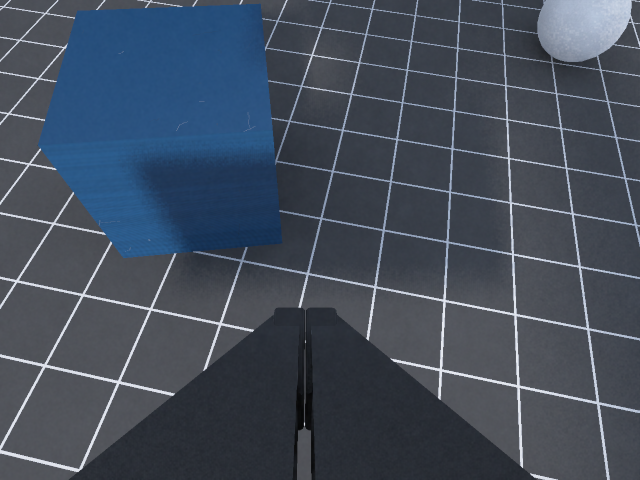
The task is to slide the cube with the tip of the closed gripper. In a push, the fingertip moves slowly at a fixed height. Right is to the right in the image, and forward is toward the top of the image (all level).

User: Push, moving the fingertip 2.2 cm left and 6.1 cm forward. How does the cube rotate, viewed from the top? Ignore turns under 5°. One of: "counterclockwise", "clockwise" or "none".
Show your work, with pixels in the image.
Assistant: The push goes from (305, 324) to (238, 136).
In the image, it goes mostly up.
The center of mass is at (188, 137). Projected to the push's height, it's at (179, 108).
The push's line passes right of the center of mass.
Pushing up, right of the center of mass, turns it counterclockwise.
Answer: counterclockwise
